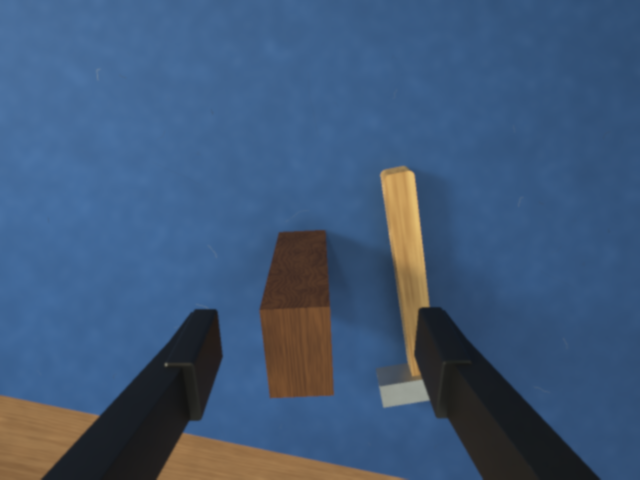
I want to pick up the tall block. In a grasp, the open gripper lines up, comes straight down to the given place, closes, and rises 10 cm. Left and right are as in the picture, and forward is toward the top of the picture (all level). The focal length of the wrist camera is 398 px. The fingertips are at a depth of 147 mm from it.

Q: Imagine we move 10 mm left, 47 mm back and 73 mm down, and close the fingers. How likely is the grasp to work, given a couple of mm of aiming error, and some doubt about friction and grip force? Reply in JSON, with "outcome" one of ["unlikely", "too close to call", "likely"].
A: {"outcome": "likely"}

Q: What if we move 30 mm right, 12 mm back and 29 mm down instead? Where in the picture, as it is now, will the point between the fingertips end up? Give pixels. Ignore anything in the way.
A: [384, 317]

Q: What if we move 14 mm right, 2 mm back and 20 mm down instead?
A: [352, 308]
